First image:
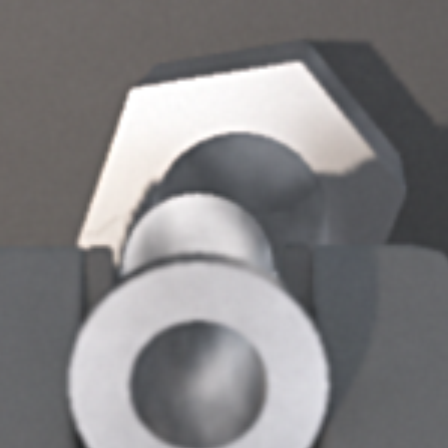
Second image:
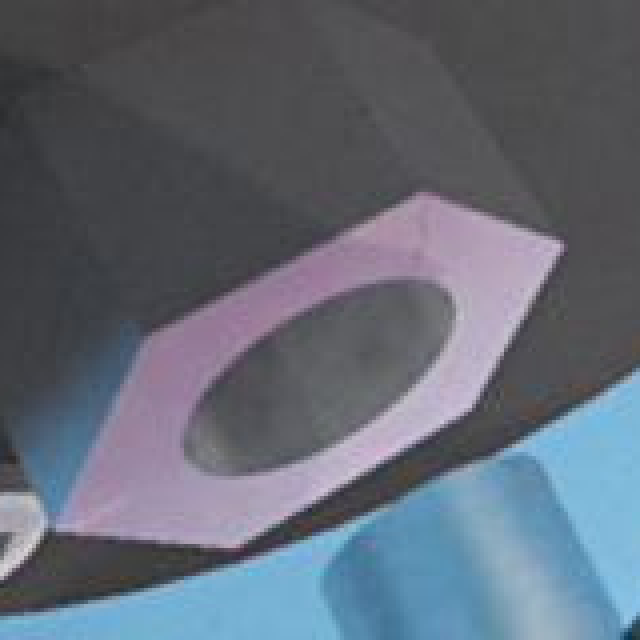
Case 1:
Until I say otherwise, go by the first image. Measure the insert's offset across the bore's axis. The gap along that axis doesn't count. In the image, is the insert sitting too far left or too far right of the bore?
Left
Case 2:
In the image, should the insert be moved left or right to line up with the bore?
Right
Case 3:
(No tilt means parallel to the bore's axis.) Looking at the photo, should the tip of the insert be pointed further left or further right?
It should be pointed further right.
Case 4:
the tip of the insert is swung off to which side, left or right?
left
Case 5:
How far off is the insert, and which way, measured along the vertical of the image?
1 mm toward the bottom
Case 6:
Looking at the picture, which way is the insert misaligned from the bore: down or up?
Down
